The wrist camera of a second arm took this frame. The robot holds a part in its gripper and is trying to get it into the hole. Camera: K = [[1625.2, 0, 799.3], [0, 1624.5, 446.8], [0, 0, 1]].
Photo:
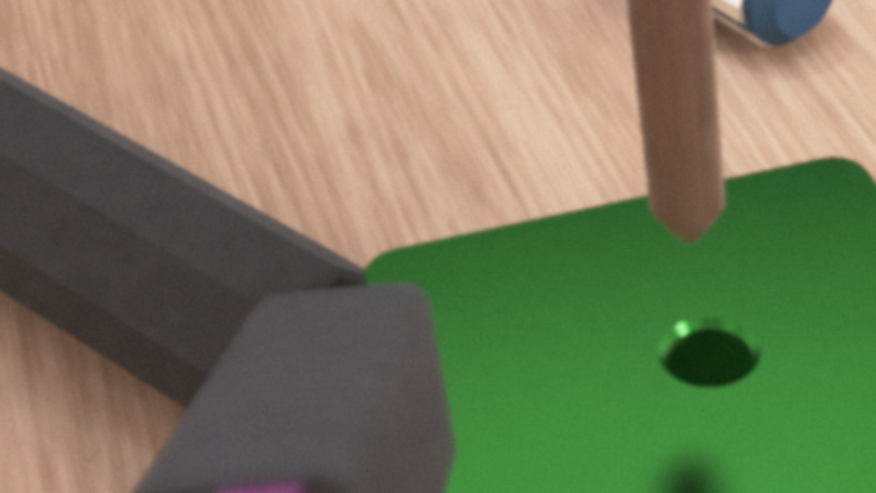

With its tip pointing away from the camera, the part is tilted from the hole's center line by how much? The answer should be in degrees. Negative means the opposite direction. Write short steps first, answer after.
Tip at (690, 236)
20 mm back along its center line: (675, 73)
If it were straight, that would be at (688, 64)
The difference has a component of 7.8 px toward the camera
At about 6.13 px/mm, that's 7.8 / 6.13 = 1.3 mm
Its back end leans asin(1.3 / 20) = 4° that way, so its tip points away from the camera
Final answer: 4
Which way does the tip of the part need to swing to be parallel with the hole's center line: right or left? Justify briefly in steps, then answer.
Tip at (690, 236)
20 mm back along its center line: (675, 73)
If it were straight, that would be at (688, 64)
The difference has a component of 12.5 px left
At about 10.96 px/mm, that's 12.5 / 10.96 = 1.1 mm
Its back end leans asin(1.1 / 20) = 3° that way, so its tip points right
Final answer: Left
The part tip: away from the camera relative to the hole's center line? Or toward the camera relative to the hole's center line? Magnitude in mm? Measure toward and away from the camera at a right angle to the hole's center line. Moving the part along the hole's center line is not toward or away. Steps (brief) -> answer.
Tip at (690, 236), hole at (709, 351)
Gap along the axis ≈ 16.6 mm
Pushed straight in, it lands at (691, 356)
Its miss has a component of 4.9 px toward the camera
Scale that way ≈ 6.3 px/mm
Offset = 4.9 / 6.3 = 0.8 mm
Final answer: Toward, 0.8 mm
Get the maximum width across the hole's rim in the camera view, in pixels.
87 px
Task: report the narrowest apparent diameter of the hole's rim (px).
59 px
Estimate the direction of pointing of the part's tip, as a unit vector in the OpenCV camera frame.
[0.01, 0.64, 0.77]
